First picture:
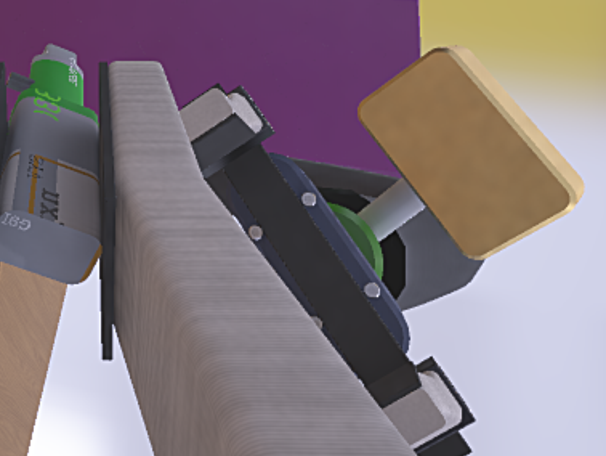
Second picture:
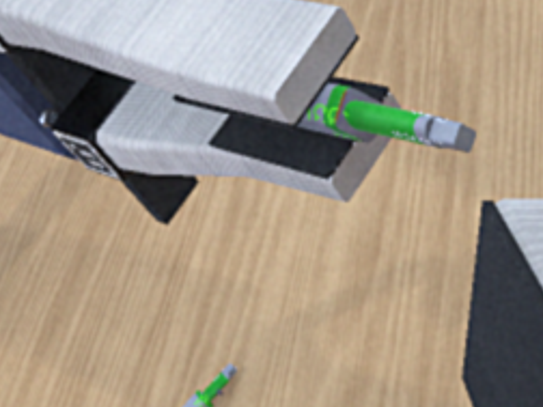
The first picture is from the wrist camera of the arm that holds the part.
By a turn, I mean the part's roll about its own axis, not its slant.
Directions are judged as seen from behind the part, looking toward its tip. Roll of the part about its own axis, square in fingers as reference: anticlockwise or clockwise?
Clockwise
